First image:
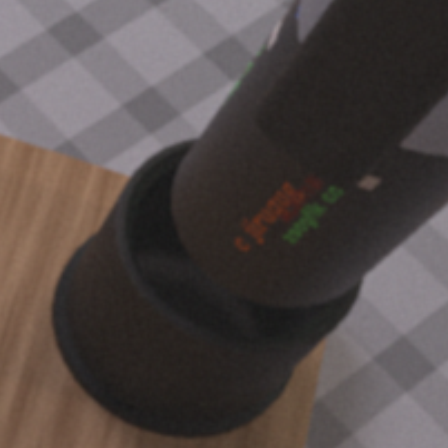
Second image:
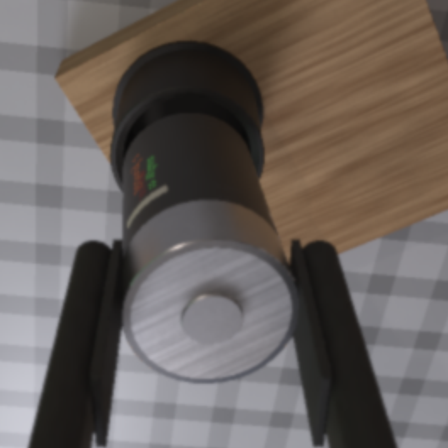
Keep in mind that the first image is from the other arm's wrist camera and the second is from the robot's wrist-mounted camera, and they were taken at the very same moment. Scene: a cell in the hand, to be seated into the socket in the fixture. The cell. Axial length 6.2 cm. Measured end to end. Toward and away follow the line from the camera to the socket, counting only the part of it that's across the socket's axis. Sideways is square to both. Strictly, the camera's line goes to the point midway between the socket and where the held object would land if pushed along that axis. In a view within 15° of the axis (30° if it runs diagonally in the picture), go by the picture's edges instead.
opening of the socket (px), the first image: (240, 239)
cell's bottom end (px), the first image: (275, 212)
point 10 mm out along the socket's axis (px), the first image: (266, 206)
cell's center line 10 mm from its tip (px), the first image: (302, 181)
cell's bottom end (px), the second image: (187, 172)
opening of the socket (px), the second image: (187, 159)
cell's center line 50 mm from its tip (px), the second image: (206, 282)
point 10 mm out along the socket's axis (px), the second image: (187, 177)
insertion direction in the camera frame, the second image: [0.00, -0.51, 0.86]
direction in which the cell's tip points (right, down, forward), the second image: [-0.08, -0.47, 0.88]
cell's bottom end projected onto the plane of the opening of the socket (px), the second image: (187, 154)
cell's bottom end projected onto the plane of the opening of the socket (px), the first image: (247, 246)
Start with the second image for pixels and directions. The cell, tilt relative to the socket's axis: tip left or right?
left
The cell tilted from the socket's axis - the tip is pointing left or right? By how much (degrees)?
left, 4°
